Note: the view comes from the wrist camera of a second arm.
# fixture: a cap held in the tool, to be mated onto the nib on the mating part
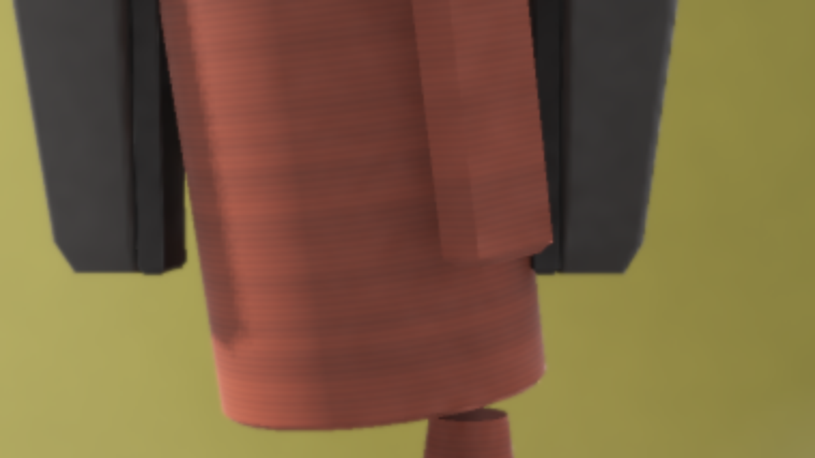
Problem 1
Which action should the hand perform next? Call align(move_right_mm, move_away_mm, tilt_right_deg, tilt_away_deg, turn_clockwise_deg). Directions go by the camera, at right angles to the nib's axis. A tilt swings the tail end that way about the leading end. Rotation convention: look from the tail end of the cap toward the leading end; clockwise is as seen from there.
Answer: align(4.5, 0.1, 7, 1, 0)
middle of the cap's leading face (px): [385, 392]
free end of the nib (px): [468, 413]
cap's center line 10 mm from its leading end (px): [360, 205]
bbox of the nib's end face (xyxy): [429, 406, 507, 421]
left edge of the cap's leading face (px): [224, 411]
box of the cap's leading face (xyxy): [223, 357, 545, 432]
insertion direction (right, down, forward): [0.00, 0.96, 0.27]
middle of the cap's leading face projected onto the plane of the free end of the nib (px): [385, 414]
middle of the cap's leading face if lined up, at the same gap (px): [468, 392]
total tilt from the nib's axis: 7 deg
